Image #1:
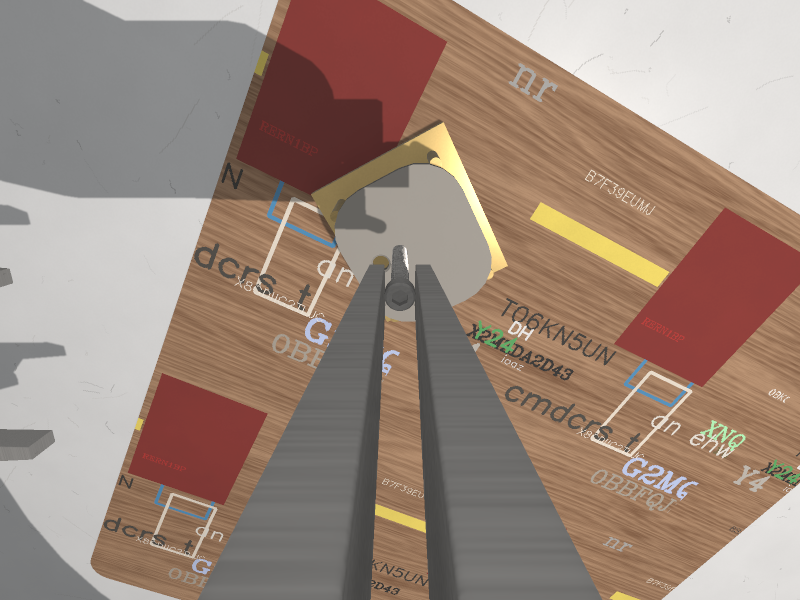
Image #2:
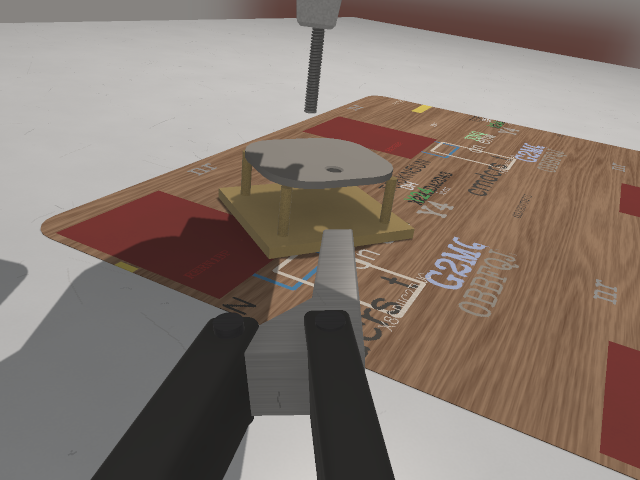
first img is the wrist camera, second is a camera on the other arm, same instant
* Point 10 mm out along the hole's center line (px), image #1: (379, 272)
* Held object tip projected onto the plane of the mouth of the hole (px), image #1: (399, 234)
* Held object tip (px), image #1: (399, 251)
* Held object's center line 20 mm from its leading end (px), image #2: (314, 66)
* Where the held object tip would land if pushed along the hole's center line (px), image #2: (305, 160)
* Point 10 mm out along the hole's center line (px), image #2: (336, 148)
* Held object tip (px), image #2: (310, 112)
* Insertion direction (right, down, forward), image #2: [-0.11, 0.89, 0.45]
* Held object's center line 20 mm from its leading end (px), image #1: (399, 270)
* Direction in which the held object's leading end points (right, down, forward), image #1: [0.00, -0.42, 0.91]
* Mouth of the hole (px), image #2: (334, 169)
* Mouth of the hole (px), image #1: (380, 264)
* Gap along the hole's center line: 22.8 mm

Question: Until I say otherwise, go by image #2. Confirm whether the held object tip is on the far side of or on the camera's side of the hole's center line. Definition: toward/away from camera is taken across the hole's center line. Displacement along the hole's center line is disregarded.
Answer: Far side

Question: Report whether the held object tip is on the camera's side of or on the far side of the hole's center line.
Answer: Far side

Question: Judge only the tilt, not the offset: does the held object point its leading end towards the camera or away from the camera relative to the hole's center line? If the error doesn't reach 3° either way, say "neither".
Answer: neither

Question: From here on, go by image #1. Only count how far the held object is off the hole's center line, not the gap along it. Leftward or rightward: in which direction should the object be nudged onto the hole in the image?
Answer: Leftward
